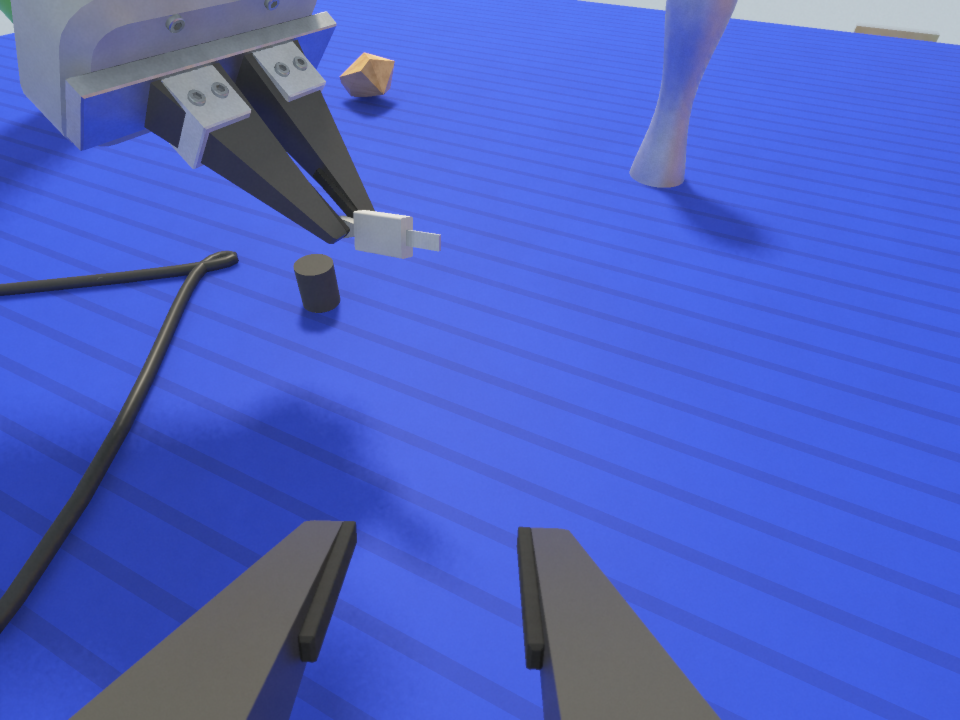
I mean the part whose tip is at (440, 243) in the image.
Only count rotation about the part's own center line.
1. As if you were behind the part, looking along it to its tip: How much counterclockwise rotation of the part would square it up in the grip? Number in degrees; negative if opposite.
-19
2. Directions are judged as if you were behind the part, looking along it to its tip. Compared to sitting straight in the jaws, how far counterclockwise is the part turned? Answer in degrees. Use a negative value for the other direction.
19
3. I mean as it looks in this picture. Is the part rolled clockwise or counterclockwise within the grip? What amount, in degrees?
19 degrees clockwise
